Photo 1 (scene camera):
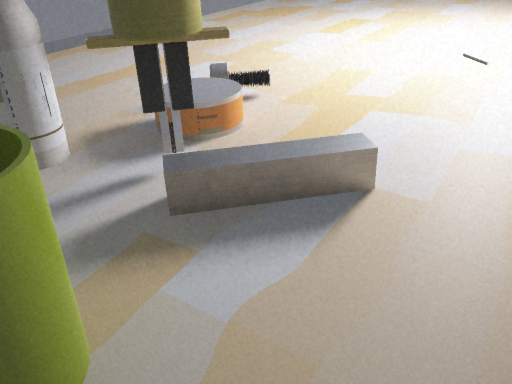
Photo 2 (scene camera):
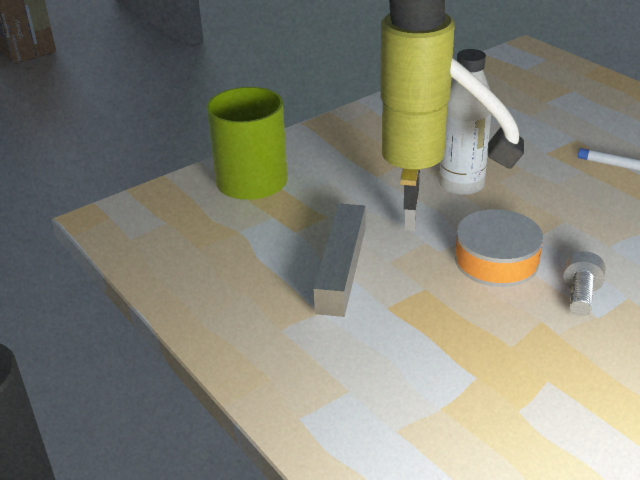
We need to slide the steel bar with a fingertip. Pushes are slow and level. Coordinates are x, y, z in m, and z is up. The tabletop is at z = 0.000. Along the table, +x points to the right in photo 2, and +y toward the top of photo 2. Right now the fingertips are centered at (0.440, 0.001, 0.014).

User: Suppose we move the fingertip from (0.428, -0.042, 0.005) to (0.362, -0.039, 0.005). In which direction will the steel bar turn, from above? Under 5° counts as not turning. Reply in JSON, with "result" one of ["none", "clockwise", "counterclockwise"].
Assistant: {"result": "counterclockwise"}
